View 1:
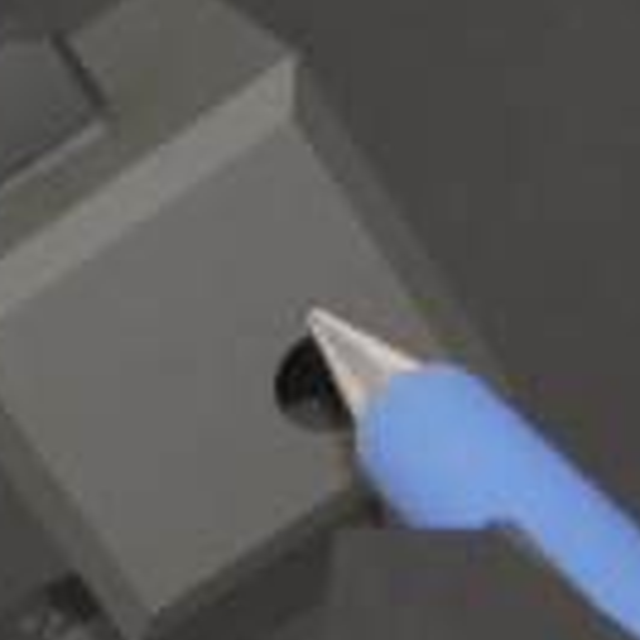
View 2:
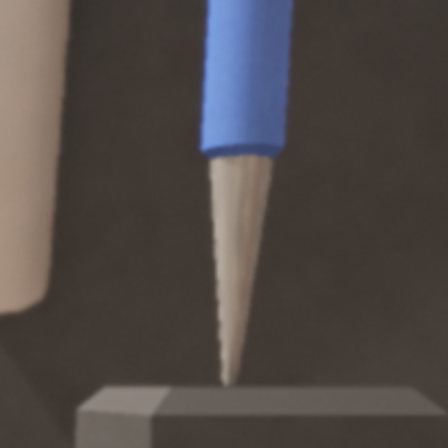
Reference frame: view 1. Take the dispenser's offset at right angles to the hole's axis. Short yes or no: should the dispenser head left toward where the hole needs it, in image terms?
No
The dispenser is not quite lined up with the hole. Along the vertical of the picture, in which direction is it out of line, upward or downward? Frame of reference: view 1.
Upward
